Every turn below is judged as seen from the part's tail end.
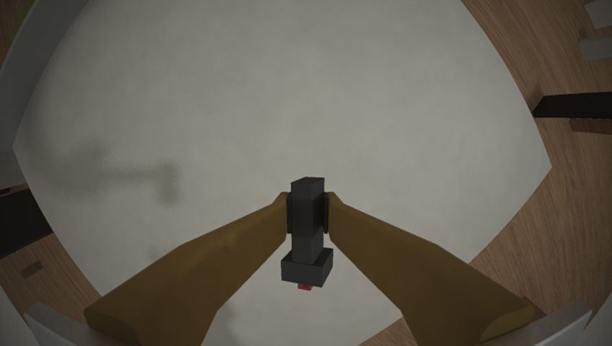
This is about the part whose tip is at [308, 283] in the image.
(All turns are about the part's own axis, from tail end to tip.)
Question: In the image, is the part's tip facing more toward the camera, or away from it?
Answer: away
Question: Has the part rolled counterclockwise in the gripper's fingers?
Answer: no
